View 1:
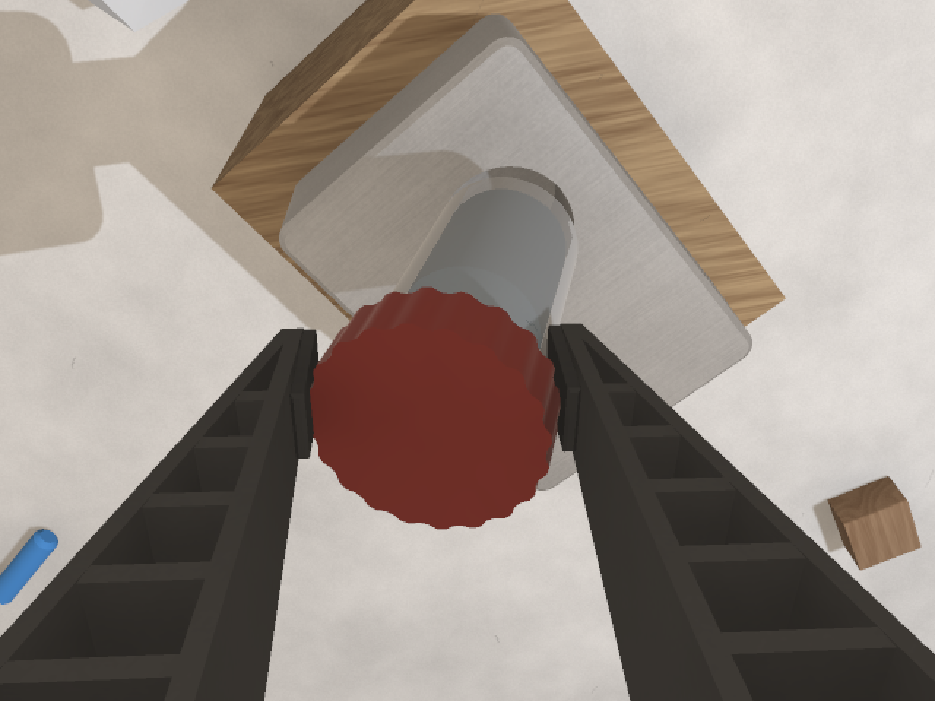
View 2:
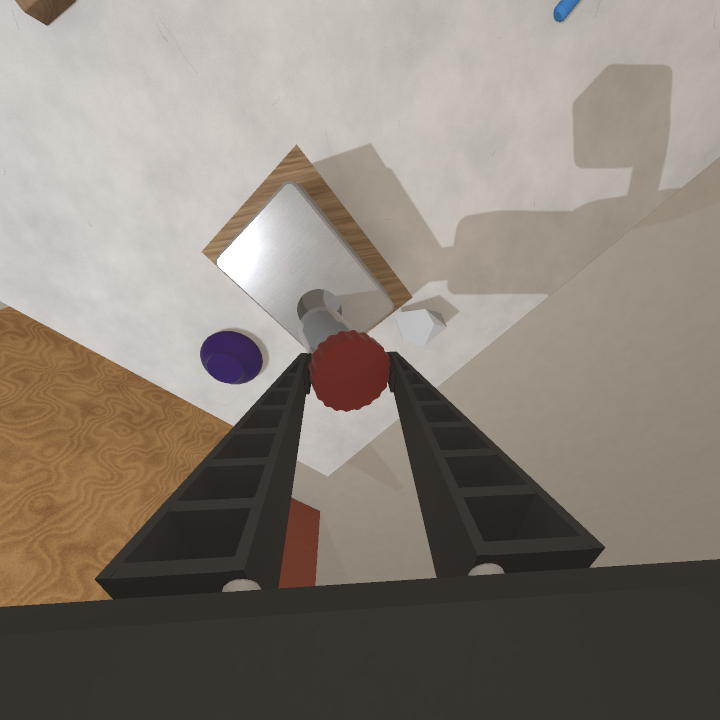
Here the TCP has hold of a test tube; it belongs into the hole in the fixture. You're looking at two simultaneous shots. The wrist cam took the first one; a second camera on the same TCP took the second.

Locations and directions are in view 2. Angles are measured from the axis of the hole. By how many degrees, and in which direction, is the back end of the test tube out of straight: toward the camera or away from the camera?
6°, toward the camera
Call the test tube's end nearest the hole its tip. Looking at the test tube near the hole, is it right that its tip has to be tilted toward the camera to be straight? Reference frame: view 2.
Yes
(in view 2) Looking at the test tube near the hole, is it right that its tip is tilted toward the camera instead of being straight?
No
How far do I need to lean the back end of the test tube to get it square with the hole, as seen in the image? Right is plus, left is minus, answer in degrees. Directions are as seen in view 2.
-15°
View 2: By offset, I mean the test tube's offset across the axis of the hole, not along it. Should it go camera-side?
Yes.
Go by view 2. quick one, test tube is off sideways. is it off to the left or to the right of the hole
to the right
